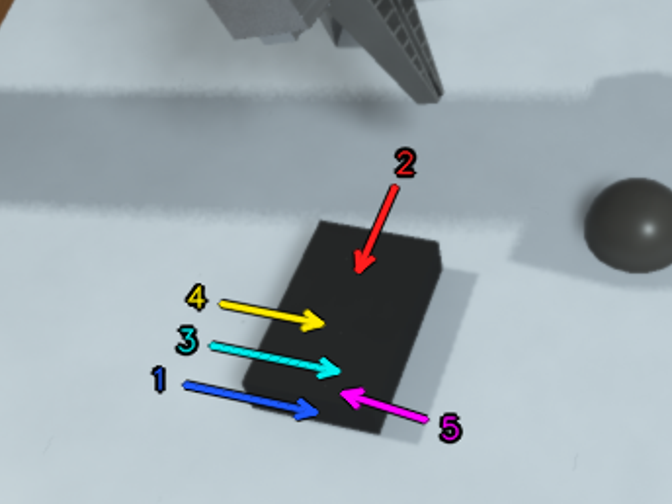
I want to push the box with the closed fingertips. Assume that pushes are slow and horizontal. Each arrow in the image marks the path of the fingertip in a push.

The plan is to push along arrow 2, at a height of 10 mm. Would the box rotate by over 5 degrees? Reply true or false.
false
